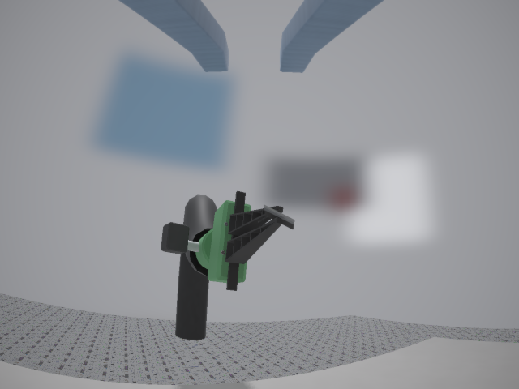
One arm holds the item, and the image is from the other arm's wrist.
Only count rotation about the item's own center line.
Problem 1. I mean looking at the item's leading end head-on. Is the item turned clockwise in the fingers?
yes

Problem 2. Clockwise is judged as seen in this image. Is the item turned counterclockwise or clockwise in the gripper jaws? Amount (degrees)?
clockwise, 24.9 degrees

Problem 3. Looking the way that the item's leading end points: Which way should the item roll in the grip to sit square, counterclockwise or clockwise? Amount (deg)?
clockwise, 24.9 degrees

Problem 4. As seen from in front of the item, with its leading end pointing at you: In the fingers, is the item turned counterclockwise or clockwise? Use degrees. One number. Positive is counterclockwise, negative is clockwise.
-24.9
